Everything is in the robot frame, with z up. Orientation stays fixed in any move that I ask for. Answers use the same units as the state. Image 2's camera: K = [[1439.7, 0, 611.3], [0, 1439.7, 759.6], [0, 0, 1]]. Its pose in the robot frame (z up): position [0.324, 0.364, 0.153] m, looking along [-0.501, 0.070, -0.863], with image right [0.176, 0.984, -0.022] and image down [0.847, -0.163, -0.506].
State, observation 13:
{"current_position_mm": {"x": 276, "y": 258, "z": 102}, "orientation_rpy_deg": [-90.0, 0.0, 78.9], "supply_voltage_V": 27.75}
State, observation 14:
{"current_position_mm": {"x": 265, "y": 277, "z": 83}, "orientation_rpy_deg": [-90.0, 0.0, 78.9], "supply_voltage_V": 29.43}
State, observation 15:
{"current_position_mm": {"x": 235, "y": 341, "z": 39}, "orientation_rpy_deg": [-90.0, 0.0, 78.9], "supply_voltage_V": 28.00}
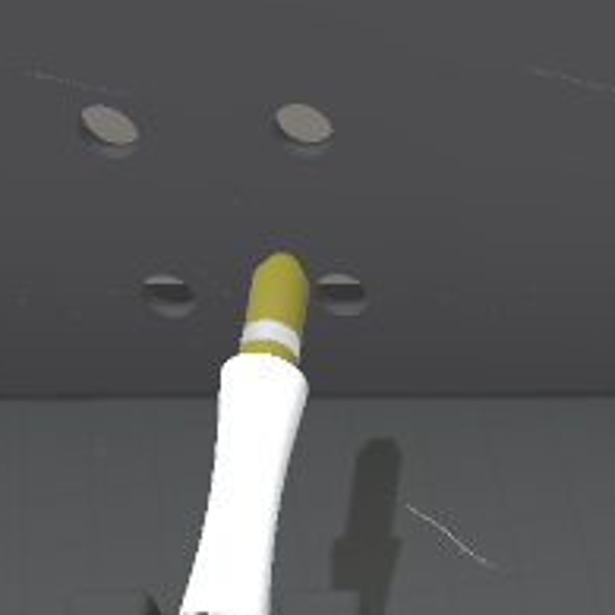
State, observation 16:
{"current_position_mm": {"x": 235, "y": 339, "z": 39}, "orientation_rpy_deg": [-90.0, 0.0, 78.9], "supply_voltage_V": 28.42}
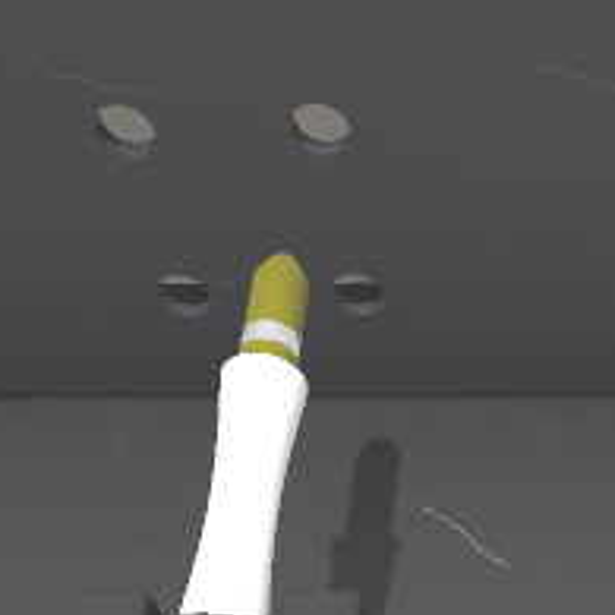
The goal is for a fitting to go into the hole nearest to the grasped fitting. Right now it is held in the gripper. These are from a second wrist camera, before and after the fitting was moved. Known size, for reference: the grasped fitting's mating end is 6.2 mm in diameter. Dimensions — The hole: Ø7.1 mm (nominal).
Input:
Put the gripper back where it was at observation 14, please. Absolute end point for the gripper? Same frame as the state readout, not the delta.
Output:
{"x": 265, "y": 277, "z": 83}

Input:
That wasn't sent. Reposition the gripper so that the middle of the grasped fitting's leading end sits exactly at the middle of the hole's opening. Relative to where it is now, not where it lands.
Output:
{"x": -19, "y": 6, "z": 3}

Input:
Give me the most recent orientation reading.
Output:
[-90.0, 0.0, 78.9]
